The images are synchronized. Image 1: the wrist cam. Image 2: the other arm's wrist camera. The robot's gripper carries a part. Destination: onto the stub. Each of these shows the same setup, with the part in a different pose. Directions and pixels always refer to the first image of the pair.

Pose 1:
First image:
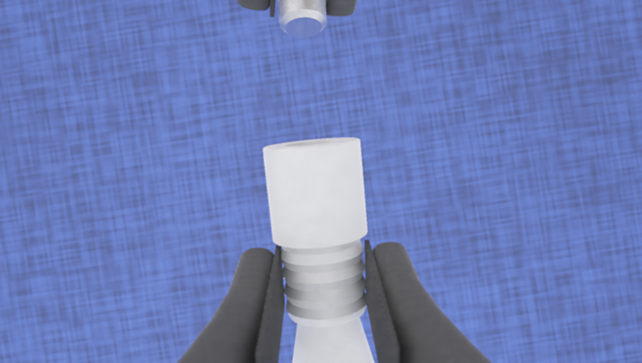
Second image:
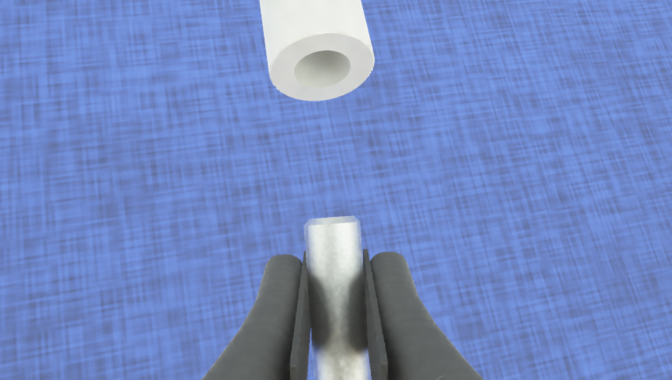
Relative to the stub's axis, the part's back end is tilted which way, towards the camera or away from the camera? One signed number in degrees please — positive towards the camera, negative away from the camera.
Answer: -24

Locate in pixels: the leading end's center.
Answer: (311, 142)

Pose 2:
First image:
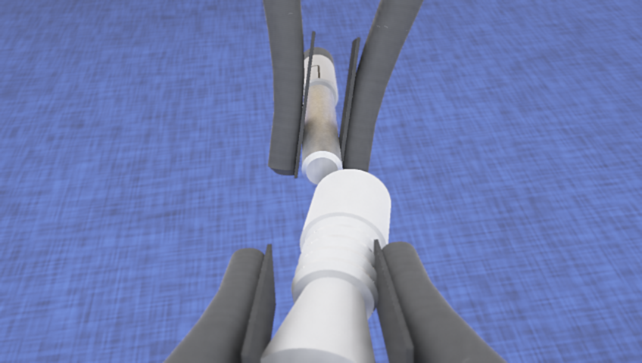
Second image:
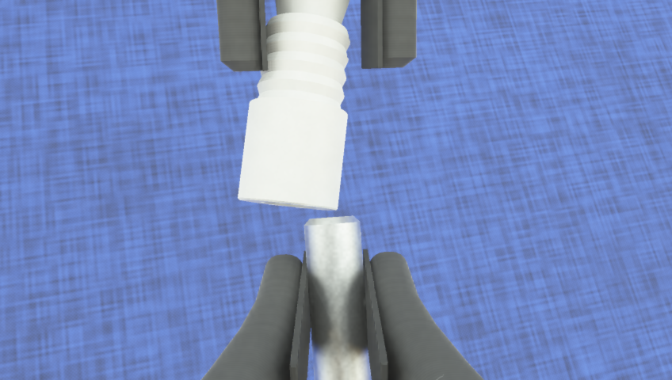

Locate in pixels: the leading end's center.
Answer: (352, 202)

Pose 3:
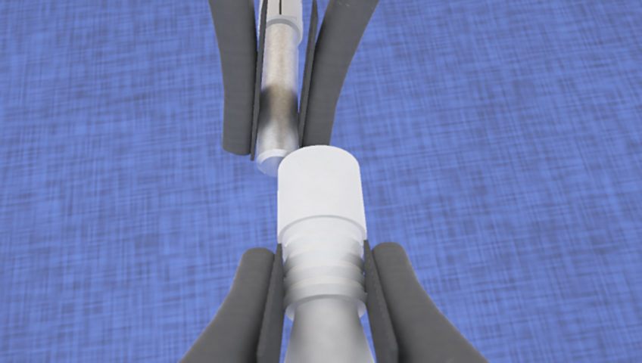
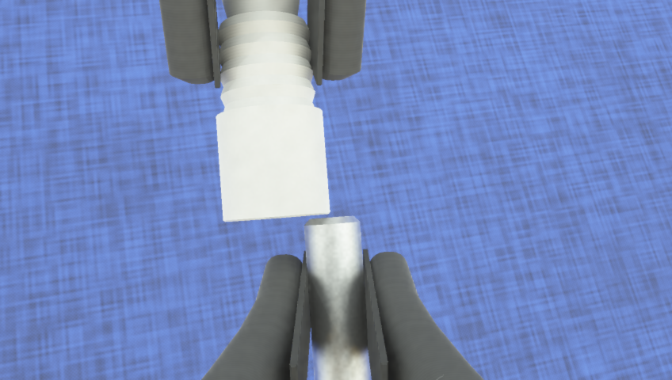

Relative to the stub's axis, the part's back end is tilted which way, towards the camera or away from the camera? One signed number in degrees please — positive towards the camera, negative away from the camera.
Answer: 0

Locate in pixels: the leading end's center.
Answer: (318, 171)

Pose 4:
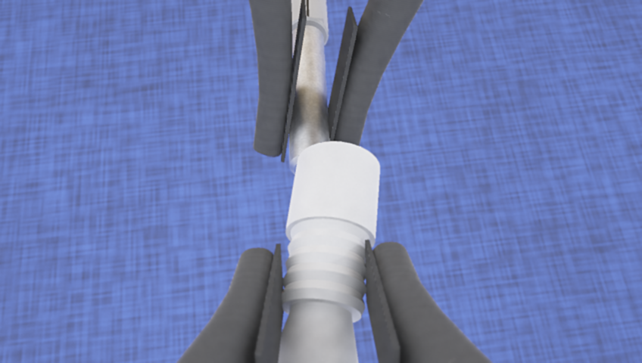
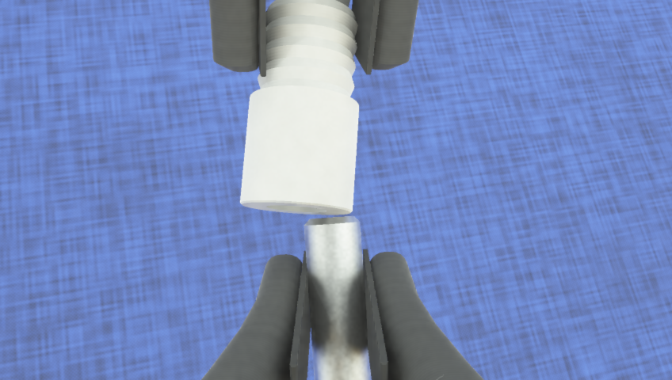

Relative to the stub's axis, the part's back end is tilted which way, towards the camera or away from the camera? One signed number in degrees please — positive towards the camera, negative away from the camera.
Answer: -3

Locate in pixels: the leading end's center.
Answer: (338, 165)

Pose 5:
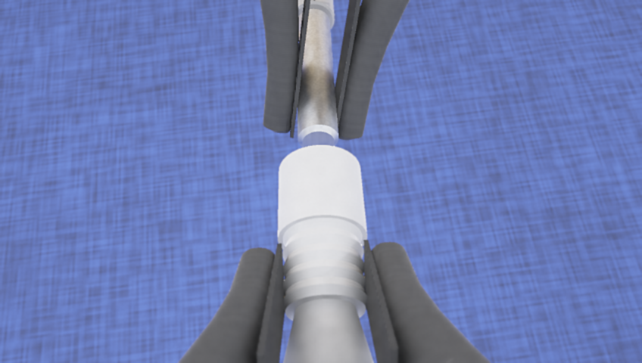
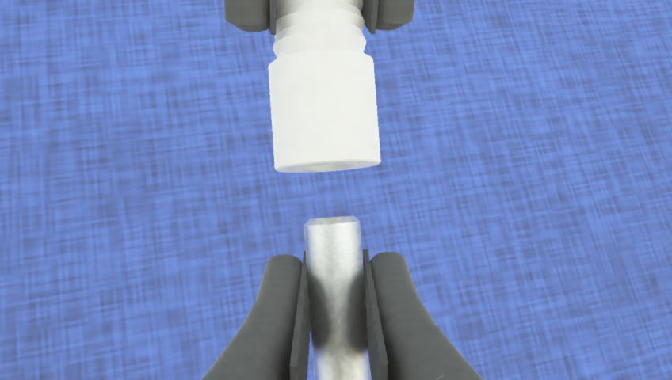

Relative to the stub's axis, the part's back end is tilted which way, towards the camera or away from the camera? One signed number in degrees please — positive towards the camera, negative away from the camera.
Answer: 0

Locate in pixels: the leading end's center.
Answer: (319, 170)
